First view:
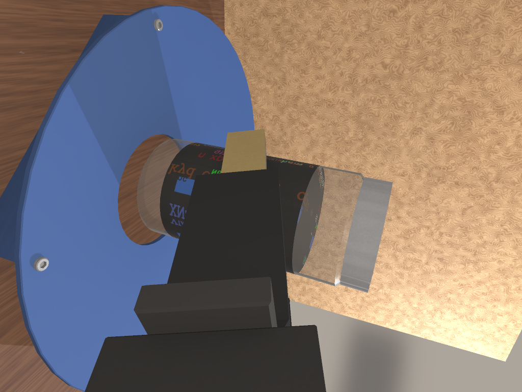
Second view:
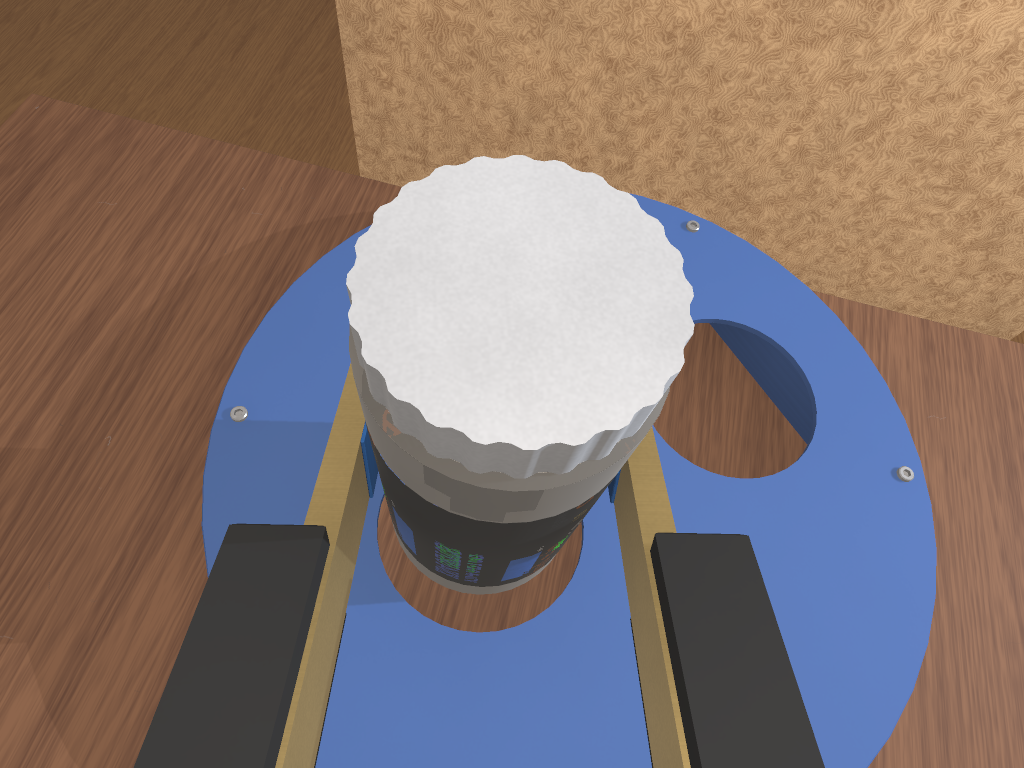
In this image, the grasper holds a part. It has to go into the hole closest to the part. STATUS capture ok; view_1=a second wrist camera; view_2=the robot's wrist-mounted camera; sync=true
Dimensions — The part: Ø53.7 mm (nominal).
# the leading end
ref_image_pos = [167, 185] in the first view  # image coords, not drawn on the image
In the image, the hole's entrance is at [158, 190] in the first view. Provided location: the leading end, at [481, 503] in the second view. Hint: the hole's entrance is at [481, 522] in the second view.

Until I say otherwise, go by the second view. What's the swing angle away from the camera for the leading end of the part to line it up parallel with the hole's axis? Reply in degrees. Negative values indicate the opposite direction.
-2.6
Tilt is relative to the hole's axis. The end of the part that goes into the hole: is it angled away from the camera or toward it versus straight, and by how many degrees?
Away from the camera, 2.6°
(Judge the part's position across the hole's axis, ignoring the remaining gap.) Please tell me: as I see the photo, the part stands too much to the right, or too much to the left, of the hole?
Too much to the left
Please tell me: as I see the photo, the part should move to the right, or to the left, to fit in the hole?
To the right
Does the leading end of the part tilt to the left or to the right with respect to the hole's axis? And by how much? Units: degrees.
Left, 0.5°
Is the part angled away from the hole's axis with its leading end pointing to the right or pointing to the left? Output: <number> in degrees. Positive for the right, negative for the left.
-0.5
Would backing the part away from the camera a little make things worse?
Yes
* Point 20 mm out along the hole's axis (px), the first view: [189, 196]
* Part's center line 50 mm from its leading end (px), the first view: [247, 204]
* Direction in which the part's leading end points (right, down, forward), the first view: [-0.92, -0.21, 0.33]
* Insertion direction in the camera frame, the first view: [-0.94, -0.18, 0.30]
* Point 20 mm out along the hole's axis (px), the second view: [485, 501]
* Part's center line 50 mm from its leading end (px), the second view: [492, 445]
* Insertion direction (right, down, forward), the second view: [-0.09, 0.48, 0.87]
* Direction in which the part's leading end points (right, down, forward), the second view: [-0.09, 0.44, 0.89]
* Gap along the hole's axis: 3.1 mm
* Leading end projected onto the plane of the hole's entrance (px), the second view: [480, 506]
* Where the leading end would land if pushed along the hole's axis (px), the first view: [163, 184]
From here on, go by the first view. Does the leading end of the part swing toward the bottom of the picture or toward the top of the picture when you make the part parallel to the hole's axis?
Down
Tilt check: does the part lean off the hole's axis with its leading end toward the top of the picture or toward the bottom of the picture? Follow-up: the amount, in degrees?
Up, 1.9°
